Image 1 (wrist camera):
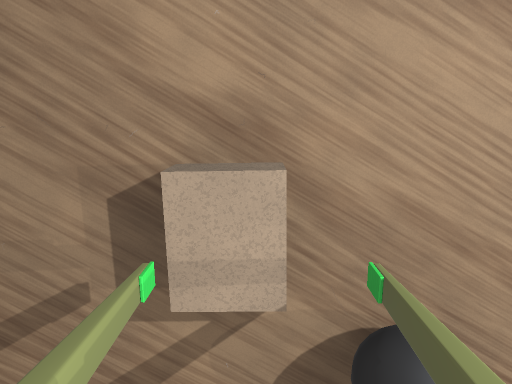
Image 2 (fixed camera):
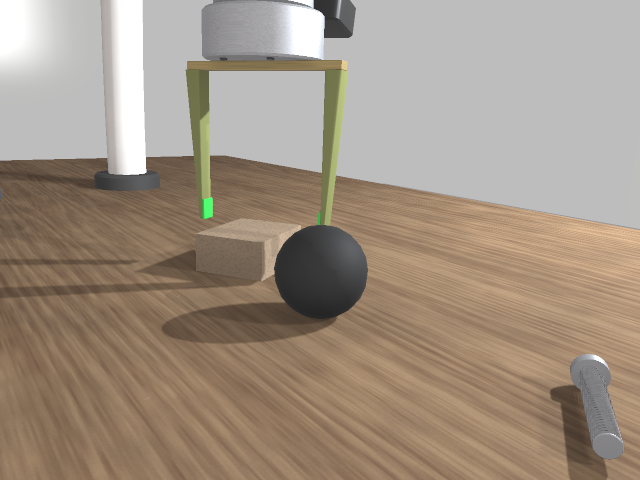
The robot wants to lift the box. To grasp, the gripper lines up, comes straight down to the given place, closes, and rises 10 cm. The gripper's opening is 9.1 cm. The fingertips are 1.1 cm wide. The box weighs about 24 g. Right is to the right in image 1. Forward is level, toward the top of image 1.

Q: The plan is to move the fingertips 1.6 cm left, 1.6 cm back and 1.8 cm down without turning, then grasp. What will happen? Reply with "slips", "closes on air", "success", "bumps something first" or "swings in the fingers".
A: success

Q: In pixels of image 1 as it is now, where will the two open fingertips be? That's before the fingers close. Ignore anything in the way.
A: [136, 286] and [321, 287]

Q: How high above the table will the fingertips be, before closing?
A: 1.6 cm
